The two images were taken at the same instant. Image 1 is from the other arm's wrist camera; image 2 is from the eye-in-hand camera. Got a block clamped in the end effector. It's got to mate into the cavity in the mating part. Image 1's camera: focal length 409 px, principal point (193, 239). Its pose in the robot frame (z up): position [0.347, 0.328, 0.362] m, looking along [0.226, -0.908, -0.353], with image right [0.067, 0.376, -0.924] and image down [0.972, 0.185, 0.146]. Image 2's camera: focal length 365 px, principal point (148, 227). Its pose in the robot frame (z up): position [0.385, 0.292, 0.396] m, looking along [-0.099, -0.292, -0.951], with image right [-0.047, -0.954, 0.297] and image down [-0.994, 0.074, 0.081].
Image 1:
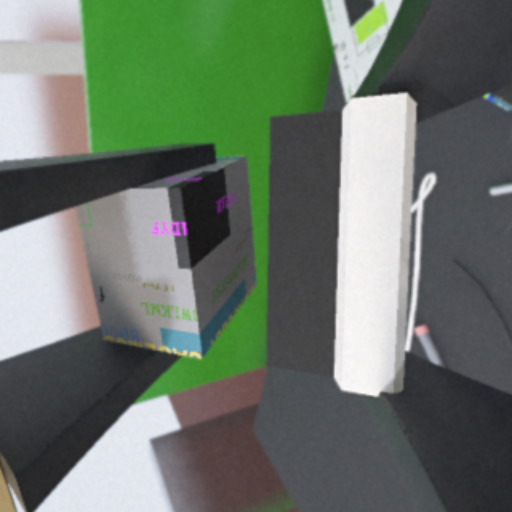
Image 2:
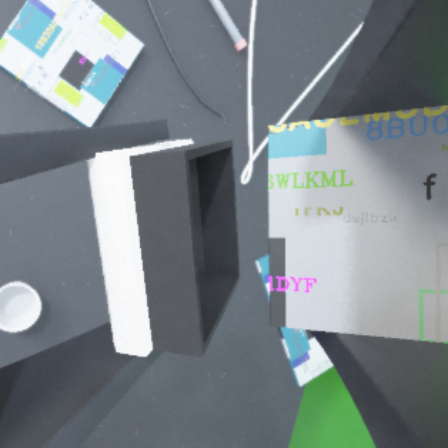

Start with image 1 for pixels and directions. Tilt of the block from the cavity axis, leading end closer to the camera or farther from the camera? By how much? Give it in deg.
Closer, 1°
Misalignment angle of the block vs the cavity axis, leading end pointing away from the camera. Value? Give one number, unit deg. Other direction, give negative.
-1
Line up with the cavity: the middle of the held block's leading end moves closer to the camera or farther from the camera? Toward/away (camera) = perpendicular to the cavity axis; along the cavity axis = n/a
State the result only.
Farther
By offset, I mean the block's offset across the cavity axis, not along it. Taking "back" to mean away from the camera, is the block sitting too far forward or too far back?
too far forward
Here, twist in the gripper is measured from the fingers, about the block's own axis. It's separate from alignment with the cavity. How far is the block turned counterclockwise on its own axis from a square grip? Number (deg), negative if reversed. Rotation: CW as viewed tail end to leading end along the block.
0
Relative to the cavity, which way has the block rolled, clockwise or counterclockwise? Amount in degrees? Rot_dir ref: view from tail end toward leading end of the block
Clockwise, 15°
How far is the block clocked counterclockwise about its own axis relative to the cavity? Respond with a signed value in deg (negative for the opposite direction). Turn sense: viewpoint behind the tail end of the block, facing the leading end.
-15
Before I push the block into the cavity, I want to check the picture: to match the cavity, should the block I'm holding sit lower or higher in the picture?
higher
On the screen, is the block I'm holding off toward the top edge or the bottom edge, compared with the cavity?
bottom
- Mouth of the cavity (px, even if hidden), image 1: (294, 235)
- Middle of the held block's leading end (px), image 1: (227, 247)
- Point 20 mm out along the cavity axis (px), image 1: (224, 233)
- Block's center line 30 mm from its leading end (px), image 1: (135, 242)
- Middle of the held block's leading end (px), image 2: (276, 225)
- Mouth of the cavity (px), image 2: (219, 231)
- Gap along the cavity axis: 16.9 mm
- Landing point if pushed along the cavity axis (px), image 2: (214, 226)
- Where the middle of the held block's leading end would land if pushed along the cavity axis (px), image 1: (289, 250)
